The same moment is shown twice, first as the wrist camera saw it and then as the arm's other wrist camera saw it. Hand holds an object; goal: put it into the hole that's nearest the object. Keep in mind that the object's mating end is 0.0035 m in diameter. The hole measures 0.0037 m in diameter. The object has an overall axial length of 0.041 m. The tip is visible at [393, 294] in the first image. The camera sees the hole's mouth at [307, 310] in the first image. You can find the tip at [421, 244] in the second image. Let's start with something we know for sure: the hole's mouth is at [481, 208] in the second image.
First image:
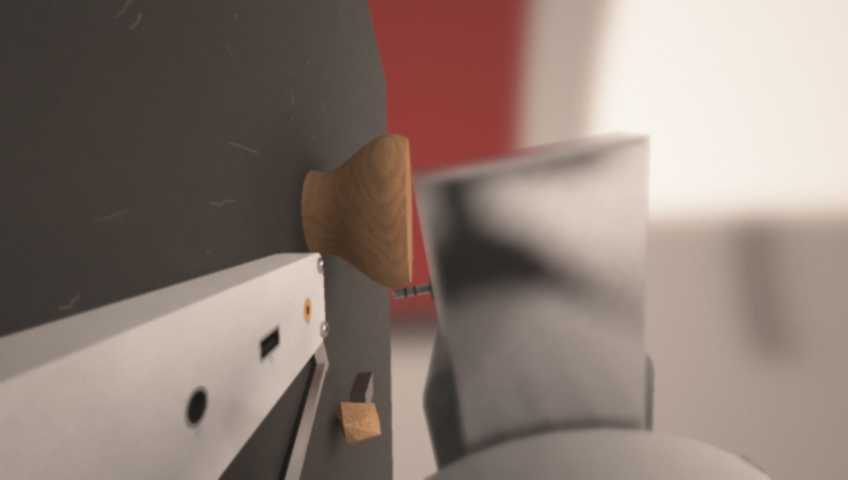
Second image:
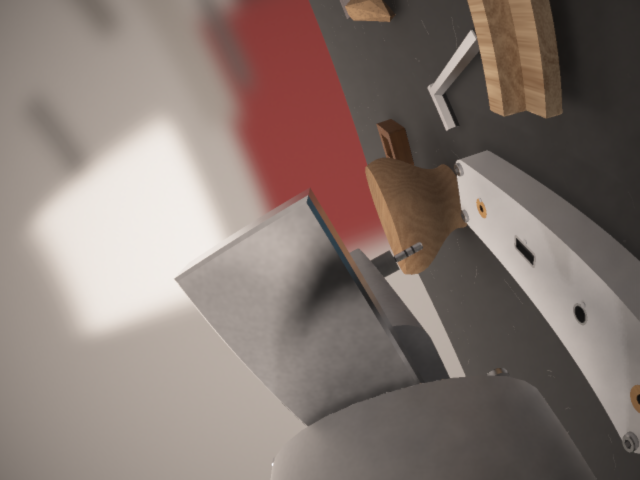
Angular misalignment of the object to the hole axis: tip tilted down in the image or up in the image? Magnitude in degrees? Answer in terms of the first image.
Down, 8°
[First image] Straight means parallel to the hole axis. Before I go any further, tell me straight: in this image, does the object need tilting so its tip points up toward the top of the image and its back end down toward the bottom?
Yes
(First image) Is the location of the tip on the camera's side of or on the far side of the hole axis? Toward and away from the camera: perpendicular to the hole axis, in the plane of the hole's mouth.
Camera's side
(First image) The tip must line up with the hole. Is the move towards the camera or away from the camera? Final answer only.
Away
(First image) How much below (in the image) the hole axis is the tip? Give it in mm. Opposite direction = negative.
-5.4
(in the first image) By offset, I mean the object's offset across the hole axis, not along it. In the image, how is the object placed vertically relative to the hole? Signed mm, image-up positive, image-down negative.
+5.4 mm
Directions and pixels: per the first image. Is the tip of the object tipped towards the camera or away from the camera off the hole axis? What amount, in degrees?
Away, 4°
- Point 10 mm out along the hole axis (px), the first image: [334, 309]
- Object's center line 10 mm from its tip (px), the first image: [420, 289]
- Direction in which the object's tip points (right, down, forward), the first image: [-0.98, 0.17, 0.05]
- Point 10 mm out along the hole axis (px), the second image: [463, 215]
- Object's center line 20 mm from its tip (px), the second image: [383, 266]
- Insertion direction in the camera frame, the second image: [0.93, -0.34, -0.11]
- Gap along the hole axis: 32.5 mm
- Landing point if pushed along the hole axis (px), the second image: [483, 220]
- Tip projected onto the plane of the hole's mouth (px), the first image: [305, 295]
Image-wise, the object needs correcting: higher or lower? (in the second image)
Higher
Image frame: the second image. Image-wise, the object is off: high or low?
Low
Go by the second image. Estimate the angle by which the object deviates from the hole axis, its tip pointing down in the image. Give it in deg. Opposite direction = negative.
-8
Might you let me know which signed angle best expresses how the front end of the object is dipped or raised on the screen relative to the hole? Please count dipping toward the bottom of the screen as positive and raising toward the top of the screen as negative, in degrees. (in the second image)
-8°
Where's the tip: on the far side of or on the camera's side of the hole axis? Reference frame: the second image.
Far side
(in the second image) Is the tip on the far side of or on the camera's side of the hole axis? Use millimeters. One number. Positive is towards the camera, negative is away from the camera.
-2.4
